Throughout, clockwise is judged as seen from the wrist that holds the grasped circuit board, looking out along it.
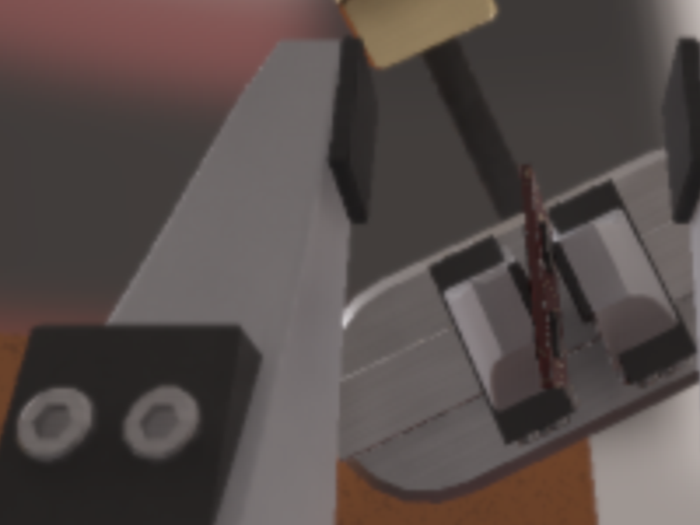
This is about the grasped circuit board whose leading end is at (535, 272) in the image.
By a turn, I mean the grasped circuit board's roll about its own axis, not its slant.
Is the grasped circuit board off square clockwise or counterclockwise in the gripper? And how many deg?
counterclockwise, 19°
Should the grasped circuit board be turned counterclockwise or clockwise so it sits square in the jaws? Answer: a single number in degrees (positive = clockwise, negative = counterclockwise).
19
